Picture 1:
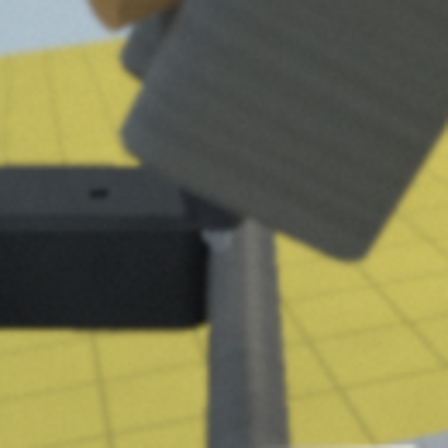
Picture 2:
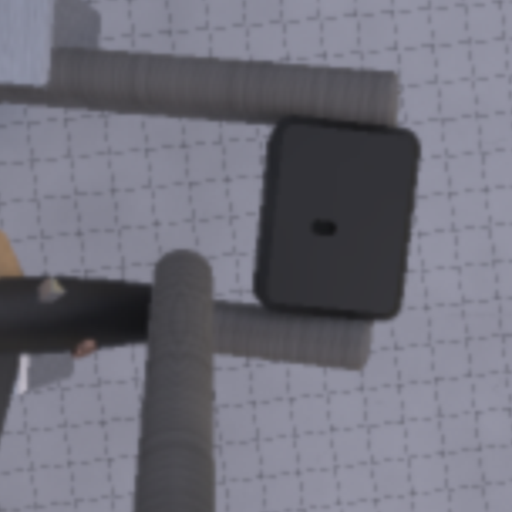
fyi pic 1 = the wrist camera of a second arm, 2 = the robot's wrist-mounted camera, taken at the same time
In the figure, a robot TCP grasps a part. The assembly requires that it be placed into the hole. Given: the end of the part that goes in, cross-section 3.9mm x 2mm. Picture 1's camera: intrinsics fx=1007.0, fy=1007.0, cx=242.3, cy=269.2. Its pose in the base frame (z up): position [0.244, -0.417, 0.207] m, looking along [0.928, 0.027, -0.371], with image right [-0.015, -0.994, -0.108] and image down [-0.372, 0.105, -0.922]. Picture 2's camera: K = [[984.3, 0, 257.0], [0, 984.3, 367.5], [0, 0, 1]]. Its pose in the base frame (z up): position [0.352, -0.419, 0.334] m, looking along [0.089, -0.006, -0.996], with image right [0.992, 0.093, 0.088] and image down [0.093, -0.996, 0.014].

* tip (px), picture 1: (216,240)
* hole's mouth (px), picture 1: (99,193)
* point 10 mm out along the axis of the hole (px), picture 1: (95,122)
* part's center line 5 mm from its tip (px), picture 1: (216,214)
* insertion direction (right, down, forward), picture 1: [-0.01, 0.92, 0.38]
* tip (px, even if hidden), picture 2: (195,311)
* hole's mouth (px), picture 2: (323,227)
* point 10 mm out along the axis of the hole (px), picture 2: (331,227)
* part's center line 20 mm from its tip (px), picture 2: (122,313)
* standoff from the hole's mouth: 1.1 mm
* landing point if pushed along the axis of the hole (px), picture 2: (195,310)
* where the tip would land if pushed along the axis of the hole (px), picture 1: (216,248)
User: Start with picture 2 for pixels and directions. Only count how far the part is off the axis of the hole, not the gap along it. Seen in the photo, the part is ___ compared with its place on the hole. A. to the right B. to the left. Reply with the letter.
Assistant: B
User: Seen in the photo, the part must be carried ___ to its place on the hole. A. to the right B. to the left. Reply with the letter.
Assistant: A
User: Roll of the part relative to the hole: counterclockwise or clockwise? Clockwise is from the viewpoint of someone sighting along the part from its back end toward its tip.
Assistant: counterclockwise
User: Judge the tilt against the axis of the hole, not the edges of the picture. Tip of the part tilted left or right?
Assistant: Right
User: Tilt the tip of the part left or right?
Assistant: Left
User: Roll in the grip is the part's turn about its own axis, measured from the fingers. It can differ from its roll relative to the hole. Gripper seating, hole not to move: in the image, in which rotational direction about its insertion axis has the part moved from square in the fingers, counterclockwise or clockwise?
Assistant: Counterclockwise
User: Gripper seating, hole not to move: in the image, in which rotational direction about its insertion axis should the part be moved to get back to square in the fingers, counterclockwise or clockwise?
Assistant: Clockwise
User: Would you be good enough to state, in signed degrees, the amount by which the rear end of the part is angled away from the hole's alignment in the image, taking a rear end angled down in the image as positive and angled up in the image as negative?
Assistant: -3°
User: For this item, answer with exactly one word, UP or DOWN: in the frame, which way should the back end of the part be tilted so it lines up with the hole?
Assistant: DOWN
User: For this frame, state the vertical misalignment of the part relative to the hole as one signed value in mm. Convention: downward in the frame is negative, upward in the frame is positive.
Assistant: -14.1 mm
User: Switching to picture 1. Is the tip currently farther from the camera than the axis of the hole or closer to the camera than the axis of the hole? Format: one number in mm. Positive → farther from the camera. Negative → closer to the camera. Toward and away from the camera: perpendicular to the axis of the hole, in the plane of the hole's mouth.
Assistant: -21.6
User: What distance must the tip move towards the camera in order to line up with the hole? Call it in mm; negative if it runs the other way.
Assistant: -21.6
